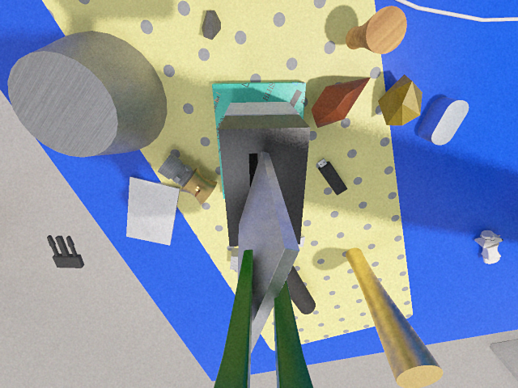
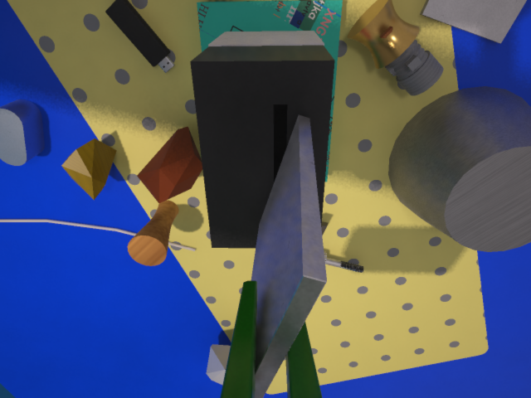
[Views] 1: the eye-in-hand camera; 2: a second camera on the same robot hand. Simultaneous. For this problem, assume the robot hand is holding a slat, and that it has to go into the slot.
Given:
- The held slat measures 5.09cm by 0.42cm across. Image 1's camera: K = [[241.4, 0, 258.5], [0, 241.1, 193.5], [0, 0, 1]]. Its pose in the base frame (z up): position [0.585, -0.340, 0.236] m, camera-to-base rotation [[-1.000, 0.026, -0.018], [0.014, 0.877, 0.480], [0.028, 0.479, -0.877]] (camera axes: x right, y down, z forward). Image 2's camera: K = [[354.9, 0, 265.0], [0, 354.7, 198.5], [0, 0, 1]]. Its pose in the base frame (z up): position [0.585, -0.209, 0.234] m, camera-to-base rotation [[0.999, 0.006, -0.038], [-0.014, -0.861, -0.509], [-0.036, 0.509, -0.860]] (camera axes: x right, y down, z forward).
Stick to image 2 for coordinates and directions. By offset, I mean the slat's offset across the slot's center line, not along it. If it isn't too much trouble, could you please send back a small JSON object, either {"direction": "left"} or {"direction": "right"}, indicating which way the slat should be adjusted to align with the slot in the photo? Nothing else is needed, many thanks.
{"direction": "left"}
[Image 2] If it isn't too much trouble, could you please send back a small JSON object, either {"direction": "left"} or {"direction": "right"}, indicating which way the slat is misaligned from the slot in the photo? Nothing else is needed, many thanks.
{"direction": "right"}
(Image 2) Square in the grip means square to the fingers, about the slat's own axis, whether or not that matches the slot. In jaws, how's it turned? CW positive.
+17°
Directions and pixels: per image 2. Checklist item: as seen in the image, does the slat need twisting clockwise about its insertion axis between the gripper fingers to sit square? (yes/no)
No
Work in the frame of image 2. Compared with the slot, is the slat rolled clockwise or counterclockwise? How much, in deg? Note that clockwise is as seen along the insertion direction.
Clockwise, 17°
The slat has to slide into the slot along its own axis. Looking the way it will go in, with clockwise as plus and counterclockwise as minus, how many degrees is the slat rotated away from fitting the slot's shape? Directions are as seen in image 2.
+17°
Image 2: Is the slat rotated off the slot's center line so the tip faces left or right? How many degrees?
Right, 2°
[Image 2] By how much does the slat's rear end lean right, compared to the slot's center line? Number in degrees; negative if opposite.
-2
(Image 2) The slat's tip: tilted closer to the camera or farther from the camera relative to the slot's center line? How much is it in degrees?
Closer, 1°
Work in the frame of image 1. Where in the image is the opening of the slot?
(254, 194)
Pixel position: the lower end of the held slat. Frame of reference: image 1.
(252, 191)
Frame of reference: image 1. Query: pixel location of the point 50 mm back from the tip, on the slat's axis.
(257, 245)
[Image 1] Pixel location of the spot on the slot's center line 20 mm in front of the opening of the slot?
(254, 211)
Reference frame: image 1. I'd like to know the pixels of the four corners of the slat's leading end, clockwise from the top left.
(261, 151), (268, 153), (245, 226), (238, 224)
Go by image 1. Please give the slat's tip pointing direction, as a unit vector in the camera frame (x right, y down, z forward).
[-0.06, -0.46, 0.88]
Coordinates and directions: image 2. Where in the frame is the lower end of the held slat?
(282, 175)
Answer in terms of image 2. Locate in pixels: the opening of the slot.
(279, 169)
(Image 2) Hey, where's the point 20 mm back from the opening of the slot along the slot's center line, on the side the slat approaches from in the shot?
(279, 195)
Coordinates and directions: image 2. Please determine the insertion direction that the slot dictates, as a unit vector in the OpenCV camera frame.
[0.04, -0.51, 0.86]
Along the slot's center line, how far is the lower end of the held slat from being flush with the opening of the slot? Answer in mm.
0.9 mm
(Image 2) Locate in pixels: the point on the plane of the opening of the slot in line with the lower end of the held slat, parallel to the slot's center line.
(282, 174)
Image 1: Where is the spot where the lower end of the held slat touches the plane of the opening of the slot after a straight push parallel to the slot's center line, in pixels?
(252, 190)
